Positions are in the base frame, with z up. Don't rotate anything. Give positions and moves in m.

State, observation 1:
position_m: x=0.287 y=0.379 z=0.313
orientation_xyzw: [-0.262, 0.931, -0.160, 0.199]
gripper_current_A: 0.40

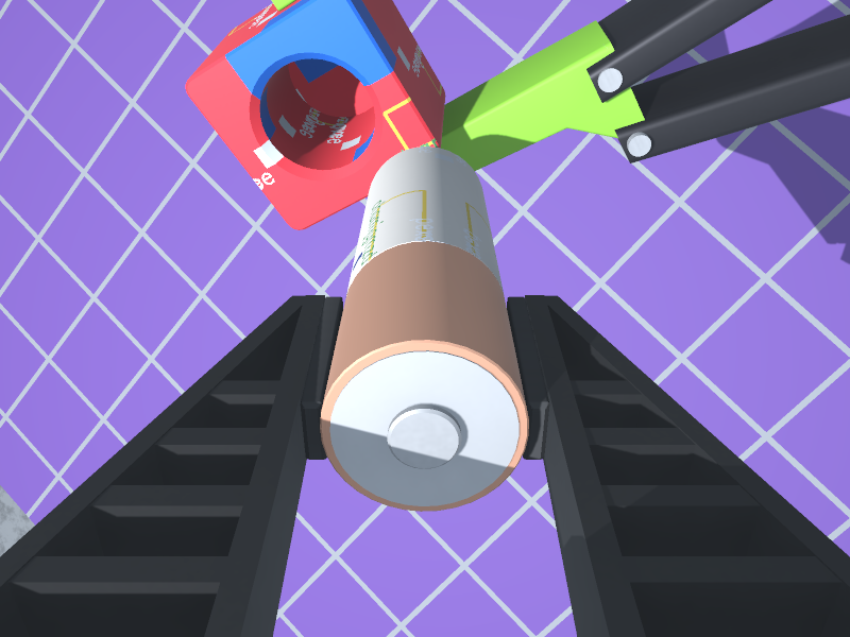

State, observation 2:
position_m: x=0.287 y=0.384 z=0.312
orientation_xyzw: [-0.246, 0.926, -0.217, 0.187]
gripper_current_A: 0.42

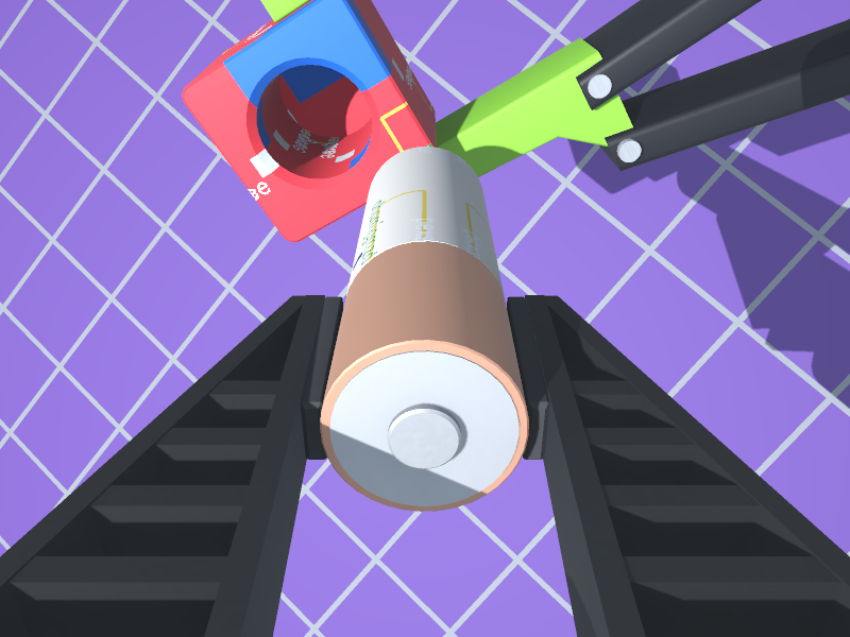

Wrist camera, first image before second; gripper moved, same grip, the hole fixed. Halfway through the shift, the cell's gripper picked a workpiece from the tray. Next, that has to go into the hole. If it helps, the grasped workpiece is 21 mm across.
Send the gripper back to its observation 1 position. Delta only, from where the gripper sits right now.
x=0.000 y=-0.005 z=0.001
